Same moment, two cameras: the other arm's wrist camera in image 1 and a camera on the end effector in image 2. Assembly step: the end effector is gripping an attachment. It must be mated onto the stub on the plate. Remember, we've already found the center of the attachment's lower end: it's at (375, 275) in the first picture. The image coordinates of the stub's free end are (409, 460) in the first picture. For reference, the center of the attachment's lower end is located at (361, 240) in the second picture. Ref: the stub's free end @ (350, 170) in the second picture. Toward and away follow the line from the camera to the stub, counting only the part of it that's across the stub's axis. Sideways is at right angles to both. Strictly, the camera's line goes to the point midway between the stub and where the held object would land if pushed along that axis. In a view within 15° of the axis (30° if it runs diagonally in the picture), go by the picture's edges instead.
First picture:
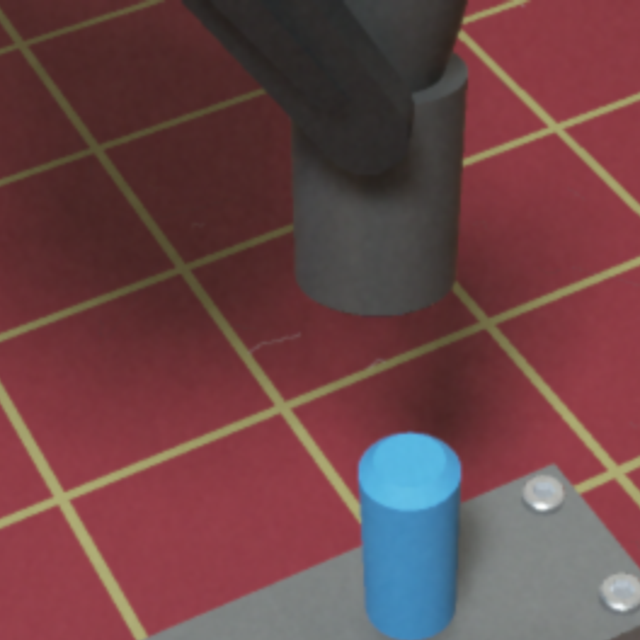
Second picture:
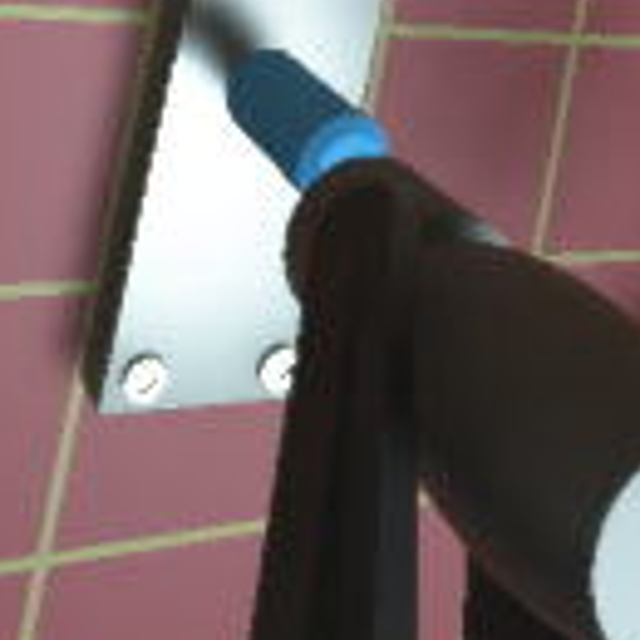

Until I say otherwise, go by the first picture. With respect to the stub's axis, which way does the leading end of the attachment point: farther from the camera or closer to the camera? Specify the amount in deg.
closer, 11 degrees
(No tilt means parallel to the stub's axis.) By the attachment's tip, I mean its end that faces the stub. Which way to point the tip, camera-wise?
Away from the camera.
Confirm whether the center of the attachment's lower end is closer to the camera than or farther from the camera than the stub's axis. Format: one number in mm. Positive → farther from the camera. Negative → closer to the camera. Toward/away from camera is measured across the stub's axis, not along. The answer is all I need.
9
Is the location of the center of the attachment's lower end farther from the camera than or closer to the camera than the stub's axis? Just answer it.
farther
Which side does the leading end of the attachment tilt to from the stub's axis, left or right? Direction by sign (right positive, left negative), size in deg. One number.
-2
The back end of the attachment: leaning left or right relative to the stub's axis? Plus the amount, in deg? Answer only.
right, 2 degrees
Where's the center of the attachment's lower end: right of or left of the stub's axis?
left
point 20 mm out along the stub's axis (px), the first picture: (408, 341)
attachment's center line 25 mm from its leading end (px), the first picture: (378, 57)
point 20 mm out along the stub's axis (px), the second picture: (421, 236)
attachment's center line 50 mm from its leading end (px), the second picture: (561, 437)
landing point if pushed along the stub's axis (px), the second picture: (286, 163)
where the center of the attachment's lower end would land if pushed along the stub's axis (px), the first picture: (379, 411)
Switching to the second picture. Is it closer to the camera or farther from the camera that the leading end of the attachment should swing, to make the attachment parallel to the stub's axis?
closer
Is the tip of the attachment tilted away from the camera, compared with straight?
Yes
